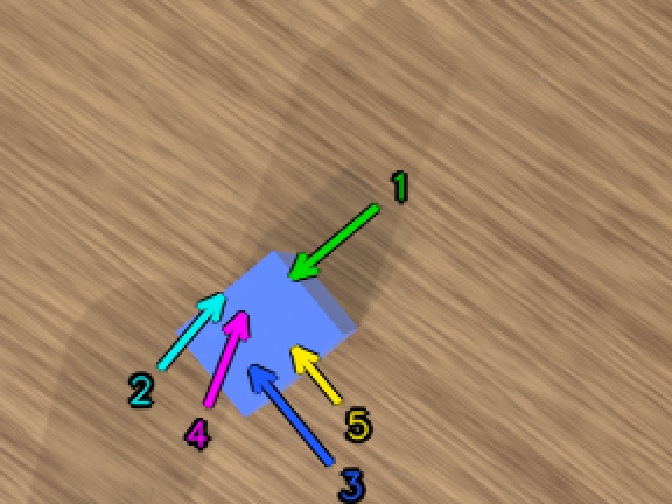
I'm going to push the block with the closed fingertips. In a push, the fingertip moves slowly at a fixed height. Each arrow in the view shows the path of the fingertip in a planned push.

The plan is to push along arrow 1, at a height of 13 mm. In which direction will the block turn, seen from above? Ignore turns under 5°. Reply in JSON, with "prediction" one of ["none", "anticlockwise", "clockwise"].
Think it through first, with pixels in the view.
The push goes from (375, 208) to (294, 275).
In the view, it goes mostly left.
The center of mass is at (273, 330). Projected to the push's height, it's at (280, 328).
The push's line passes above the center of mass.
Pushing left, above the center of mass, turns it counterclockwise.
Answer: {"prediction": "anticlockwise"}
